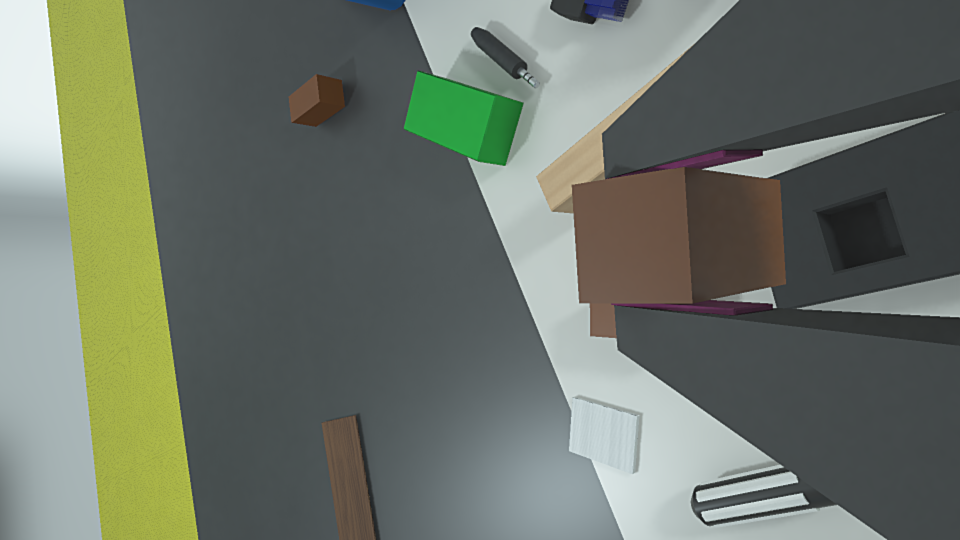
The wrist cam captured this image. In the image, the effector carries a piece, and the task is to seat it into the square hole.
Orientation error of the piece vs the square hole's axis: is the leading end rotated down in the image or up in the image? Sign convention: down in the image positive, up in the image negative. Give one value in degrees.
-3
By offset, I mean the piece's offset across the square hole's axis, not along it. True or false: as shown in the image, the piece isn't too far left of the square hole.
True
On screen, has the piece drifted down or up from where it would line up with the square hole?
Down
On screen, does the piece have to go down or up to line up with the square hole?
Up
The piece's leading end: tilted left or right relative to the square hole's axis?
left
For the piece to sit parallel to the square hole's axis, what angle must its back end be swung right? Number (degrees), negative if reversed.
-2
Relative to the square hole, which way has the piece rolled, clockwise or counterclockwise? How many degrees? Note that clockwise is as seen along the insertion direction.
clockwise, 13°
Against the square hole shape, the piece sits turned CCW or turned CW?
CW
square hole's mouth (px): [858, 232]
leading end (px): [731, 236]
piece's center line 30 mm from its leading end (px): [651, 239]
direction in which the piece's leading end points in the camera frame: [0.69, -0.05, 0.72]
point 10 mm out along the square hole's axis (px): [847, 231]
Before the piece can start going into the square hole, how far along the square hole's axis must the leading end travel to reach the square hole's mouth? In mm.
Can't tell exactly from nearly end-on: about 83 to 105 mm. A look from the side would help.
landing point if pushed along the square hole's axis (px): [866, 244]
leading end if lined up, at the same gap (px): [720, 217]
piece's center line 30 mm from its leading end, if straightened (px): [646, 230]
